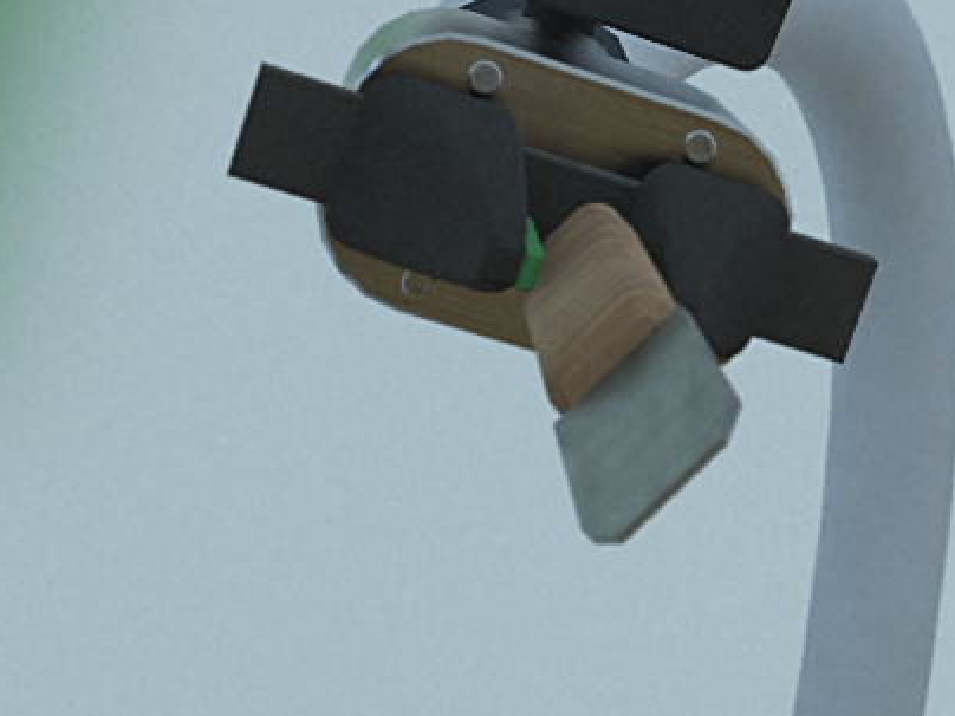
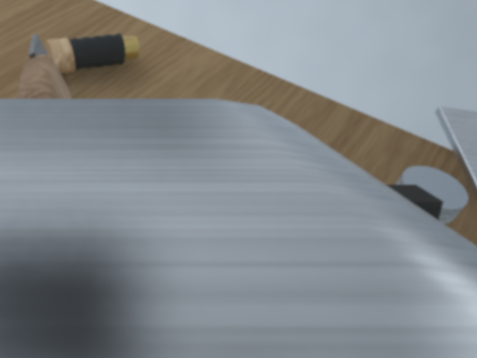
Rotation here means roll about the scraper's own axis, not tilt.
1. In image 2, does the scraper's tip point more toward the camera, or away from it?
Away
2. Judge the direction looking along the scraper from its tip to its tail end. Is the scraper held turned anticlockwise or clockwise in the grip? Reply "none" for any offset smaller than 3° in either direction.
Clockwise
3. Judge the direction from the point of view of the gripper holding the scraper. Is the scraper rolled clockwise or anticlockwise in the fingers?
Anticlockwise
